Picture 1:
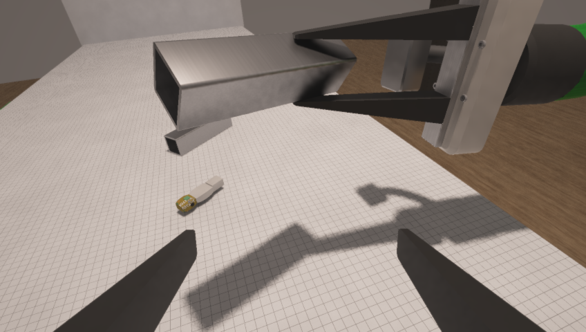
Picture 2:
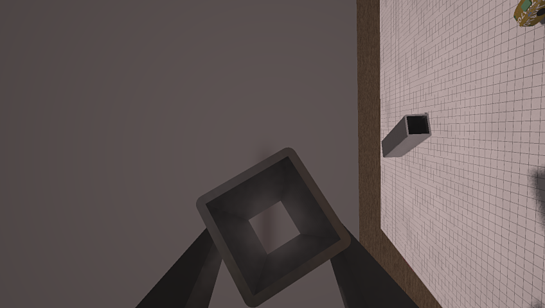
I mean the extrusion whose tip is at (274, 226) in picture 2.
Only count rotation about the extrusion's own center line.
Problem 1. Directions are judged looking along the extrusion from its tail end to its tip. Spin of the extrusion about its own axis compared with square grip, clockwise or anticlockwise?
Anticlockwise
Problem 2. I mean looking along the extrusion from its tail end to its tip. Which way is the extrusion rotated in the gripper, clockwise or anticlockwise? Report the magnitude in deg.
30.5° anticlockwise
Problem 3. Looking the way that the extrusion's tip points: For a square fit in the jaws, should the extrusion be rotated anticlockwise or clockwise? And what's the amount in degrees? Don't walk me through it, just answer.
30.5° clockwise
